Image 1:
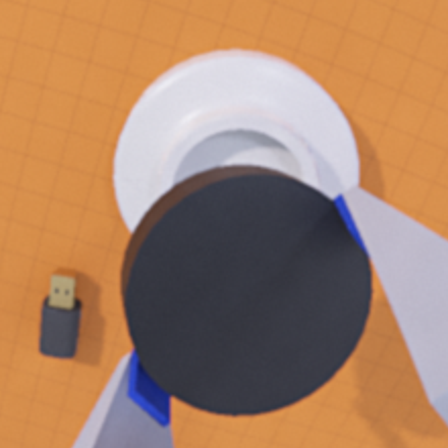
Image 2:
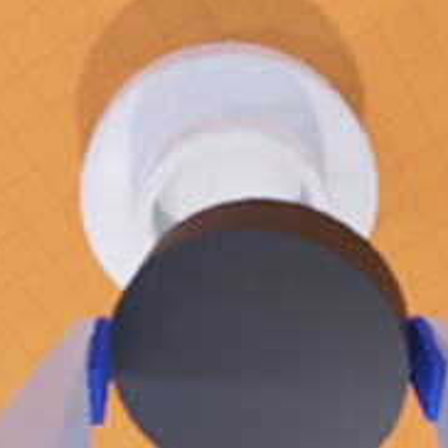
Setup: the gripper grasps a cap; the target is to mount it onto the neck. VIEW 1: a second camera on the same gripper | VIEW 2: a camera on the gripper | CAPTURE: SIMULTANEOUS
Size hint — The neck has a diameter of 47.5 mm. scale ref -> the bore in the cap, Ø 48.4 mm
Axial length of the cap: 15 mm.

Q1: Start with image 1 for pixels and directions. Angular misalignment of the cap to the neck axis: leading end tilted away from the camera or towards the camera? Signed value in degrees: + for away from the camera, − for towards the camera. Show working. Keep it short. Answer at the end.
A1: Leading end at (237, 280)
10 mm back along its center line: (248, 295)
If it were straight, that would be at (239, 302)
The difference has a component of 5.2 px towards the camera
At about 4.27 px/mm, that's 5.2 / 4.27 = 1.2 mm
Its back end leans asin(1.2 / 10) = 7° that way, so its leading end points away from the camera
So: 7

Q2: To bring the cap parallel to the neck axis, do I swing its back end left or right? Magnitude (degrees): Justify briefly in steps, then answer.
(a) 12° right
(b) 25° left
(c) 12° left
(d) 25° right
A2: Leading end at (237, 280)
10 mm back along its center line: (248, 295)
If it were straight, that would be at (239, 302)
The difference has a component of 9.7 px right
At about 4.81 px/mm, that's 9.7 / 4.81 = 2.0 mm
Its back end leans asin(2.0 / 10) = 12° that way, so its leading end points left
So: c

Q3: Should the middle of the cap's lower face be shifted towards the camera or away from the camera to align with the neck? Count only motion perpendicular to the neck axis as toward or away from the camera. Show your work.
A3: Image 1: leading end at (237, 280), neck at (239, 194)
Image 2: leading end at (267, 330), neck at (233, 224)
Let g be the gap along the axis, d the offset away from image 1's camera, and s the offset to the right in image 1
s ≈ -2.9 mm
In image 1 it looks 18.8 mm out along the axis: 0.33 g + 0.94 d + 0.02 s = 18.8
In image 2 it looks 20.1 mm out along the axis: 0.39 g - 0.7 d - 0.6 s = 20.1
Solving: g = 51.0 mm, d = 2.2 mm
So: towards
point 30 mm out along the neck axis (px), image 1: (245, 234)
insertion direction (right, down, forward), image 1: [0.03, -0.47, 0.88]
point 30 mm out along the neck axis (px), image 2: (240, 281)
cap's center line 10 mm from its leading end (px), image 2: (258, 358)
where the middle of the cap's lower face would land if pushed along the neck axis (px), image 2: (249, 222)
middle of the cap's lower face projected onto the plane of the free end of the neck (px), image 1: (230, 203)

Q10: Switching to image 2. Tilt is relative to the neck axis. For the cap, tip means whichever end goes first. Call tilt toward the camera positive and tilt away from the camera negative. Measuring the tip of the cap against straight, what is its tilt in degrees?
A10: -3°
